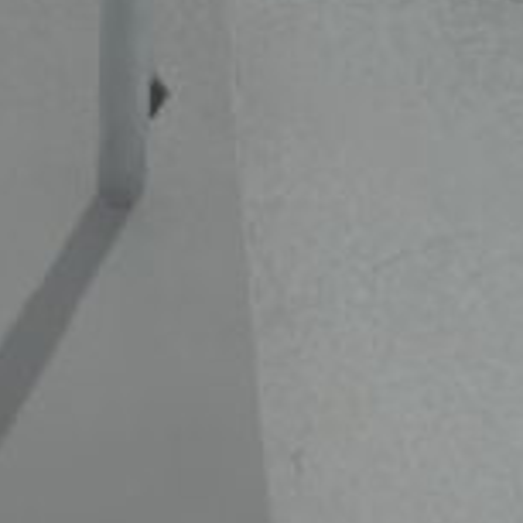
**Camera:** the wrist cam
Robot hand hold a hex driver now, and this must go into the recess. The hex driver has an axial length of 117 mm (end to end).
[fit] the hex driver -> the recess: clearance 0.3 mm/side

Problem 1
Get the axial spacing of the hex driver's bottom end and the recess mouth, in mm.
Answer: 0.2 mm

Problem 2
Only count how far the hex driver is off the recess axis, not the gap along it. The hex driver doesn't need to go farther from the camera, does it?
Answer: Yes, it does.

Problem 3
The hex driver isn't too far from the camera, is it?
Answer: No, it isn't.

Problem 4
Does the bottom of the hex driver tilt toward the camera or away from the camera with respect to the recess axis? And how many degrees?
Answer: away, 1°

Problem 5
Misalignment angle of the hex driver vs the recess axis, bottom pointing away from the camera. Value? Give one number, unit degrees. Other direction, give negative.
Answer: 1

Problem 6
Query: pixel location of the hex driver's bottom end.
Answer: (121, 189)

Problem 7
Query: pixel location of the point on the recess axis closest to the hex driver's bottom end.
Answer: (138, 94)

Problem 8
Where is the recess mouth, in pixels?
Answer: (138, 95)

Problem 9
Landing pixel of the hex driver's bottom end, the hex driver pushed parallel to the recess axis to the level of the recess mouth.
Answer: (121, 189)
